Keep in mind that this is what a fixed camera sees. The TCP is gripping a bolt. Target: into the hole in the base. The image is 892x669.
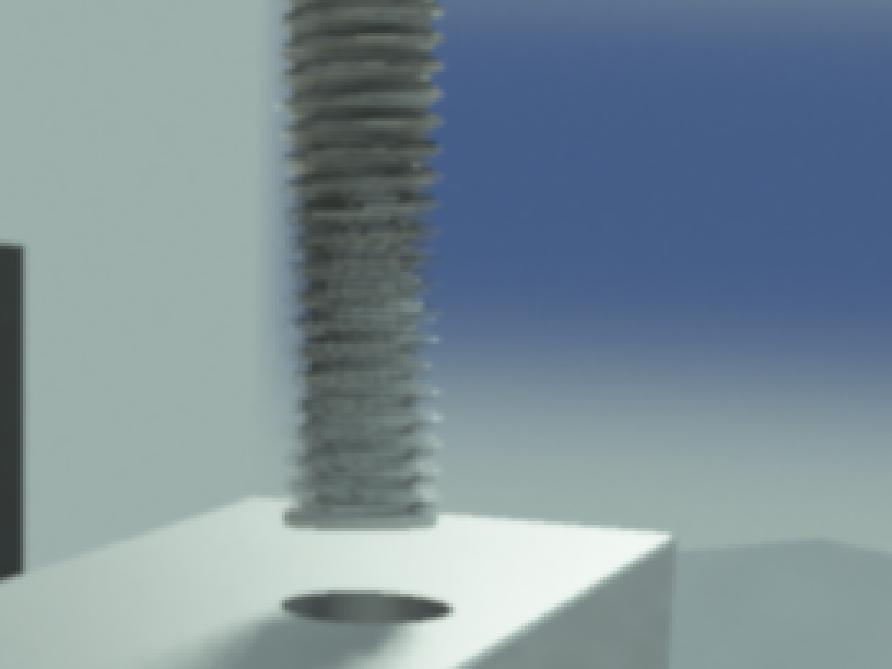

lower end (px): [360, 526]
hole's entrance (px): [367, 606]
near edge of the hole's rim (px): [366, 624]
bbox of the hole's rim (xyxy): [279, 590, 454, 624]
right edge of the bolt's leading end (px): [434, 526]
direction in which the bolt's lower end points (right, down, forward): [0.00, 0.99, 0.16]
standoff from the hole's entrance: 8.0 mm
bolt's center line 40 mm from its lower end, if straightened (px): [373, 103]
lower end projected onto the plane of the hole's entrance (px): [357, 606]

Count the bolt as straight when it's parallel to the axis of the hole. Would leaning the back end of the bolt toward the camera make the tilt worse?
No

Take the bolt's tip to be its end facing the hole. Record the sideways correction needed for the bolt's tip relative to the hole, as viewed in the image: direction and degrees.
Left, 2°

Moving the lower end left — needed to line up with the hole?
no
